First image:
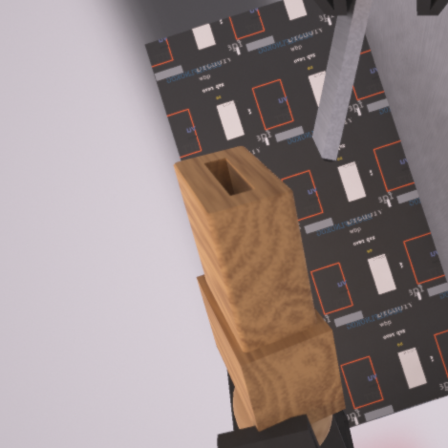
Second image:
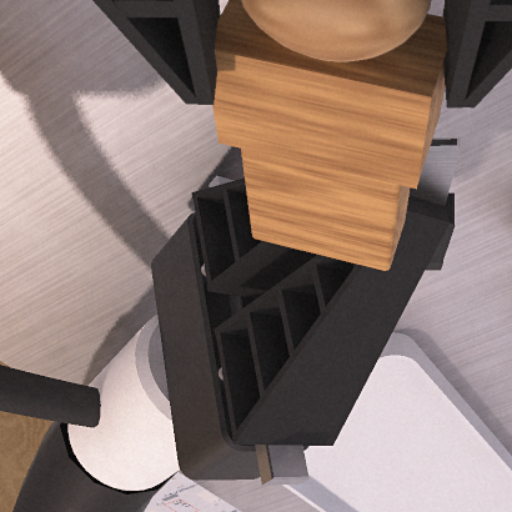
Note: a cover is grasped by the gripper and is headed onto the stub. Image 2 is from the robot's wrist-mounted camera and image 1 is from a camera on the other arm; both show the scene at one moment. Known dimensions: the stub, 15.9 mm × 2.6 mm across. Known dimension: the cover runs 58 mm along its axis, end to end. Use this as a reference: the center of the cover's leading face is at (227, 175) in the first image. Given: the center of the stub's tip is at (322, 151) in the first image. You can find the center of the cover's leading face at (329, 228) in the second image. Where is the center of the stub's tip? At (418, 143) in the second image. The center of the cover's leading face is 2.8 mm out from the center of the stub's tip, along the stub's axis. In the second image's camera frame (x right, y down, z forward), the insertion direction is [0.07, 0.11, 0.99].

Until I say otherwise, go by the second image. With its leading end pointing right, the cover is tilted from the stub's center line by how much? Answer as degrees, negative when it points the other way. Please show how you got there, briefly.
Leading end at (329, 228)
30 mm back along its center line: (330, 103)
If it were straight, that would be at (317, 166)
The difference has a component of 12.4 px right
At about 6.68 px/mm, that's 12.4 / 6.68 = 1.9 mm
Its back end leans asin(1.9 / 30) = 4° that way, so its leading end points left
Final answer: -4

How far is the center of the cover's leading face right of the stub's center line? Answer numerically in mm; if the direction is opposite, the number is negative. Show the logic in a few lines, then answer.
Leading end at (329, 228), stub at (418, 143)
Gap along the axis ≈ 2.8 mm
Pushed straight on, it lands at (329, 232)
Its miss has a component of 88.6 px left
Scale that way ≈ 5.26 px/mm
Offset = 88.6 / 5.26 = 16.8 mm
Final answer: -16.8

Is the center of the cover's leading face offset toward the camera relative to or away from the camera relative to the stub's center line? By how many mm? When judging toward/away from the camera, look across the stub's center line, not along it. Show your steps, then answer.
The second image: leading end at (329, 228), stub at (418, 143)
The first image: leading end at (227, 175), stub at (322, 151)
Let g be the gap along the axis, d the offset away from the second image's camera, and s the offset to the right in the second image
s ≈ -16.9 mm
In the second image it looks -16.8 mm out along the axis: 0.4 g + 0.91 d + 0.13 s = -16.8
In the first image it looks 7.2 mm out along the axis: 0.97 g - 0.04 d - 0.22 s = 7.2
Solving: g = 2.9 mm, d = -17.3 mm
Final answer: 17.3 mm toward

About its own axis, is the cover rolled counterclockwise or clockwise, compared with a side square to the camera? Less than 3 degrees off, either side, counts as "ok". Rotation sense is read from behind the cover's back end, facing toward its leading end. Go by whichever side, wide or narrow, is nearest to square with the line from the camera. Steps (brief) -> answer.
Across its leading end, its midline runs from (262, 212) to (397, 244)
Square to the camera, that would run from (258, 227) to (399, 229)
So it's rolled about 16° clockwise
Final answer: clockwise

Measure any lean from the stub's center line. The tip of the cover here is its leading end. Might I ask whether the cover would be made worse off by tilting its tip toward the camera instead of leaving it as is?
Yes

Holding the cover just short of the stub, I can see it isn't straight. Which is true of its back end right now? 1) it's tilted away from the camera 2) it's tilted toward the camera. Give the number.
1

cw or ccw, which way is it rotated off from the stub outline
cw

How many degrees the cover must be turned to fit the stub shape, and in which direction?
16° counterclockwise

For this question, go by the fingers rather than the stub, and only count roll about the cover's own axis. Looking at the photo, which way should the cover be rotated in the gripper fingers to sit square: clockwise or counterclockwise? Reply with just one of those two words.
counterclockwise

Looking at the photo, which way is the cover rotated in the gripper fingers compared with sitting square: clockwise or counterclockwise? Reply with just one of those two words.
clockwise
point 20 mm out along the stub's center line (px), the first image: (302, 244)
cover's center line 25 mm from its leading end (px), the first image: (258, 302)
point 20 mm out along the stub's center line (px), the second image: (425, 92)
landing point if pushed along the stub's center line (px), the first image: (230, 158)

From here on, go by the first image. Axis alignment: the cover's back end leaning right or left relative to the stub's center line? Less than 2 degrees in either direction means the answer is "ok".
right
